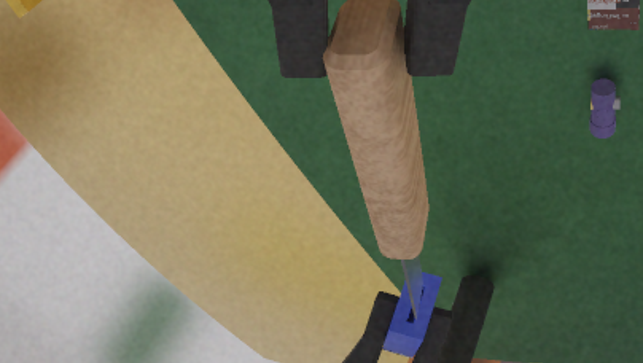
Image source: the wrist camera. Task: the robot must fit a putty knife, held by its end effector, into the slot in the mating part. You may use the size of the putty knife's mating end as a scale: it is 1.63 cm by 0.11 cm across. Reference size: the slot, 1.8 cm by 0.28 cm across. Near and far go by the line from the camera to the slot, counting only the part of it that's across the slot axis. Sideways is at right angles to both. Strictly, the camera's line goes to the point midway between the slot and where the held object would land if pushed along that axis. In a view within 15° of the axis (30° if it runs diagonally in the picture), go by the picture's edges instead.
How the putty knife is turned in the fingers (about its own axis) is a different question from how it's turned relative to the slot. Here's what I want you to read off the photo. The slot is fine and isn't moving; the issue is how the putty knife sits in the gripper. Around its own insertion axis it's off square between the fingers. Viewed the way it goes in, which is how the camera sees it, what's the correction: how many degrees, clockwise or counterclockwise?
13.6 degrees counterclockwise
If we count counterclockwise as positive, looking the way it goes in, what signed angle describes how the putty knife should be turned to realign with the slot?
-7.1°
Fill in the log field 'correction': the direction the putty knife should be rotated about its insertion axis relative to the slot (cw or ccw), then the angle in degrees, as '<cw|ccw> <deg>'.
cw 7.1
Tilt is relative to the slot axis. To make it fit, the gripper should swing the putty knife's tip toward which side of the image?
Left
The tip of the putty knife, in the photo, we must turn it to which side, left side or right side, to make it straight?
left
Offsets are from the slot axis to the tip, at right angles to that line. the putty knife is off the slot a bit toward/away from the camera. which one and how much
toward, 2.2 mm
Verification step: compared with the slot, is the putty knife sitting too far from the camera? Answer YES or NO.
NO
